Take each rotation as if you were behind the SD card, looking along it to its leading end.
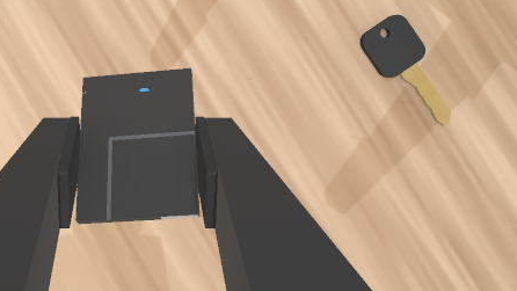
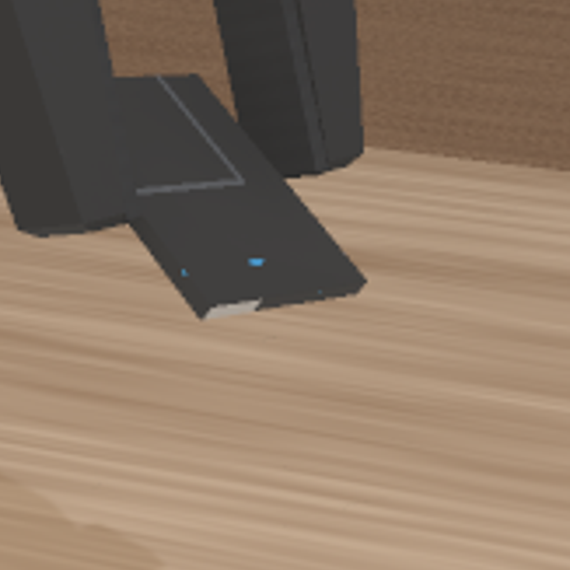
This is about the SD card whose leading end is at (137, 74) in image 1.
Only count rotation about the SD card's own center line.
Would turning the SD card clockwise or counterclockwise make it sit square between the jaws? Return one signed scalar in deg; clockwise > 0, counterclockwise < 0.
10
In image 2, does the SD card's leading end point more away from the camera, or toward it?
toward
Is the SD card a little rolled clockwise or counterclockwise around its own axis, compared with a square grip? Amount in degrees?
10° counterclockwise
